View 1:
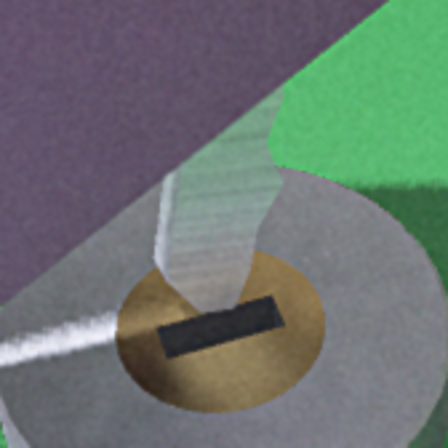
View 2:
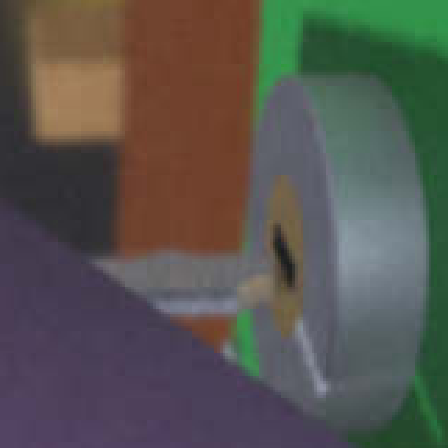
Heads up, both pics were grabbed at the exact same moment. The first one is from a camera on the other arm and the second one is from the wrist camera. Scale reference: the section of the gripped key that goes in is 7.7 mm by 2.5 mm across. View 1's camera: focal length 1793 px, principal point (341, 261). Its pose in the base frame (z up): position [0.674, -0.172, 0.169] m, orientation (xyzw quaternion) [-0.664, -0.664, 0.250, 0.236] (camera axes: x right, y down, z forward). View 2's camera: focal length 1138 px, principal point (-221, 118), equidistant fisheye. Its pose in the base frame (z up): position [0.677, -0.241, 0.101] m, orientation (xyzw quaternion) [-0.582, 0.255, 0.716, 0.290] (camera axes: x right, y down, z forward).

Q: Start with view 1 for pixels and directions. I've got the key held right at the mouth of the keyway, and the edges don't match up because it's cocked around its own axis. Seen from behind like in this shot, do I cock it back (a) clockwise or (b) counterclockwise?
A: a

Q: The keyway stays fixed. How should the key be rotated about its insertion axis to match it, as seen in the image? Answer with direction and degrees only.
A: clockwise 4 degrees

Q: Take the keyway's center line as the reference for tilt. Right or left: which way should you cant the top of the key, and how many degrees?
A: Left, 12 degrees

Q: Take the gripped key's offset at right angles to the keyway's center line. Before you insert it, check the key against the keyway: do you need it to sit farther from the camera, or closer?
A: Closer

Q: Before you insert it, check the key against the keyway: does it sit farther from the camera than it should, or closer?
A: Farther

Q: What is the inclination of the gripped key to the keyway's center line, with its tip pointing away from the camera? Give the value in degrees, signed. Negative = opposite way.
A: -12

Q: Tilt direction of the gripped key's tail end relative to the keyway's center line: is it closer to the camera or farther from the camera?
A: Farther
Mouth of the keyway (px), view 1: (220, 327)
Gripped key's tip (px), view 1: (211, 298)
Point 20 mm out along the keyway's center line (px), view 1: (195, 108)
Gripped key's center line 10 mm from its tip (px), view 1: (230, 172)
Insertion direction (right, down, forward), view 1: [0.02, 0.65, 0.76]
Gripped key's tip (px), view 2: (274, 276)
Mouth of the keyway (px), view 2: (284, 256)
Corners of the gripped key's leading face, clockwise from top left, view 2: (274, 256), (276, 282), (274, 296), (273, 270)
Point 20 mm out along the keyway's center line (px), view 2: (50, 263)
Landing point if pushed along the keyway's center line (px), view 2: (281, 276)
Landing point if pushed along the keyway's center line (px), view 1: (211, 304)
